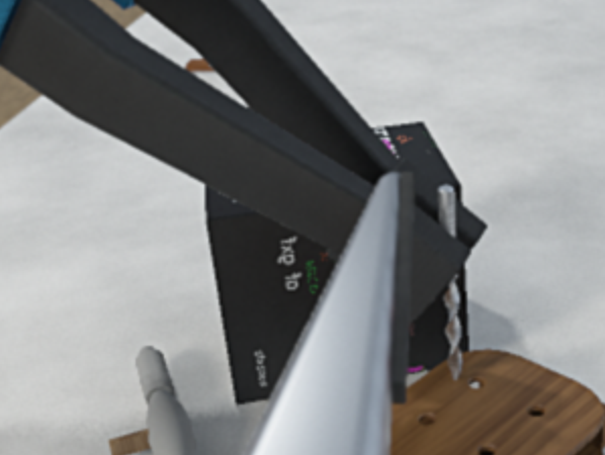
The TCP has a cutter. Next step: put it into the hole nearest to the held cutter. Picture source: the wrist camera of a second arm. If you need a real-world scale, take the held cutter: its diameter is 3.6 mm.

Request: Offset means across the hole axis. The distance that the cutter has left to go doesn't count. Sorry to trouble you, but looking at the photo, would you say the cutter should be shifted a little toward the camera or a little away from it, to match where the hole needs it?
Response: toward

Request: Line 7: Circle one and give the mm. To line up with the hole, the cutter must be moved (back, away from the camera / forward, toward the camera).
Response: Forward, toward the camera, 1.9 mm

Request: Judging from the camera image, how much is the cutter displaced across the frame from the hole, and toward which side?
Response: 5.2 mm toward the left

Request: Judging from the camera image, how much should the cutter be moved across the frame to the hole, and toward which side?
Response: 5.2 mm toward the right

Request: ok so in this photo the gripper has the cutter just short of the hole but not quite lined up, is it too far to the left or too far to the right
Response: too far to the left
